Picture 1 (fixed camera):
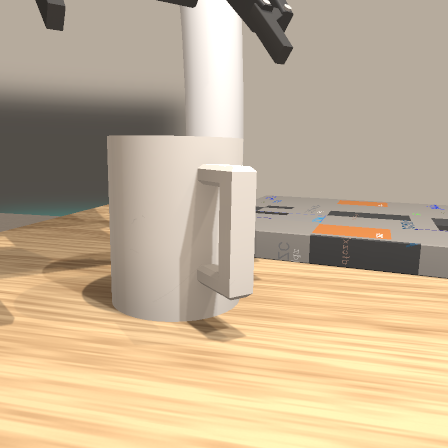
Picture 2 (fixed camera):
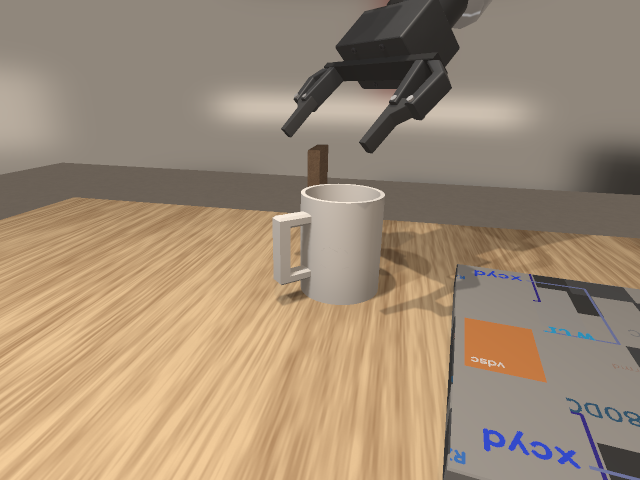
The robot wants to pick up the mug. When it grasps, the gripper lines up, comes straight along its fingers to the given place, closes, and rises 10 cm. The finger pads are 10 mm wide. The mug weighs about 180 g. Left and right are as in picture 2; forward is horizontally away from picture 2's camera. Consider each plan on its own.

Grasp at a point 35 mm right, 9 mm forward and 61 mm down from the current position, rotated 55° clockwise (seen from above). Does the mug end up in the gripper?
Yes.

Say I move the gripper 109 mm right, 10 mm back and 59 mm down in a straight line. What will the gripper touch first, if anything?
Nothing

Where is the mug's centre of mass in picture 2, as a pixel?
(334, 248)

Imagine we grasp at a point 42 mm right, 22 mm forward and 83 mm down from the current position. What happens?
It slips out as the fingers close.

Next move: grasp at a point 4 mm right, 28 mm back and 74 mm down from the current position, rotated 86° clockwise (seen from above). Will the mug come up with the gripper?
No

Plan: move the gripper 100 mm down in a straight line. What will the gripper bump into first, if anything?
The mug
